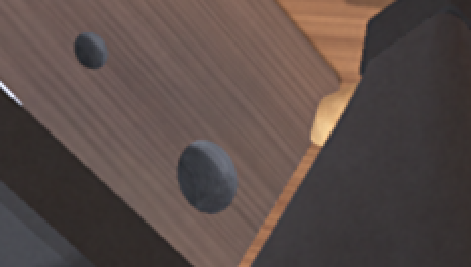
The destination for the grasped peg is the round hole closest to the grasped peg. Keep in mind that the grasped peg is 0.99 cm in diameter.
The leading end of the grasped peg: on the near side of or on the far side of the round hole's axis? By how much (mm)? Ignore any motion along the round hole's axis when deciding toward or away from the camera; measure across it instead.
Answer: Far side, 1.2 mm

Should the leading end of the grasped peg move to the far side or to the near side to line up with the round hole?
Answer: Near side

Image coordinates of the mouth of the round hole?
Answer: (207, 176)

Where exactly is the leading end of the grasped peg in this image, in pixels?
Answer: (315, 136)

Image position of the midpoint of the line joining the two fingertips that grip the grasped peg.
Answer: (466, 57)

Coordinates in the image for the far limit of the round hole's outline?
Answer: (234, 166)

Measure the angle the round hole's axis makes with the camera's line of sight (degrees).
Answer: 39.4°

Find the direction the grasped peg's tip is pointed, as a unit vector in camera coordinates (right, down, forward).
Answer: [-0.67, 0.38, 0.63]

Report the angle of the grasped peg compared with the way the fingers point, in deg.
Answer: 70.3°

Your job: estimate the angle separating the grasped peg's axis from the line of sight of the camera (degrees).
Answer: 46.2°

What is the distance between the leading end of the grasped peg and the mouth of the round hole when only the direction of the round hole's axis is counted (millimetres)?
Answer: 26.5 mm

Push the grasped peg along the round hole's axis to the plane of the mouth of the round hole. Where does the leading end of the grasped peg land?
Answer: (213, 175)
